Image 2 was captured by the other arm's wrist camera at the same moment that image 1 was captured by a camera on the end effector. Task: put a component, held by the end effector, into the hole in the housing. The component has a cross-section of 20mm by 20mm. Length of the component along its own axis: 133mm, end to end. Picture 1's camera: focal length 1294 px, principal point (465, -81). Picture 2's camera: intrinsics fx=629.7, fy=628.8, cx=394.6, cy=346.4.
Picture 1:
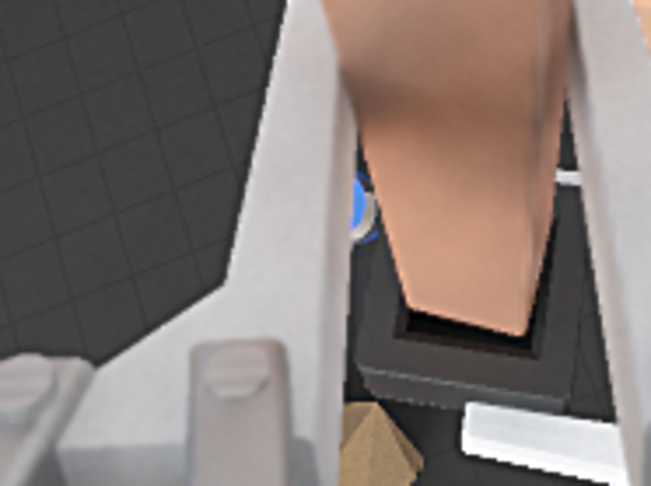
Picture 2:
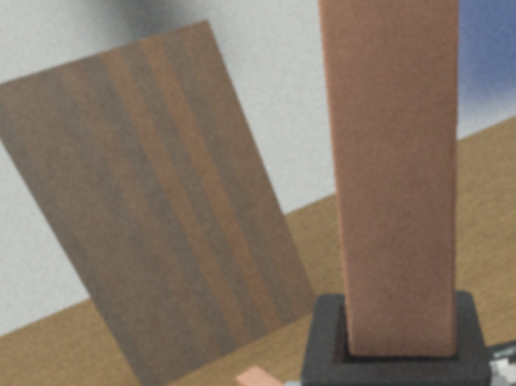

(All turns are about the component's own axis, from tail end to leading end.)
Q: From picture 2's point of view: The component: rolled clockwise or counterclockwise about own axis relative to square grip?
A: Clockwise
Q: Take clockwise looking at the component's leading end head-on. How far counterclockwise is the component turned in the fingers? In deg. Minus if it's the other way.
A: 17
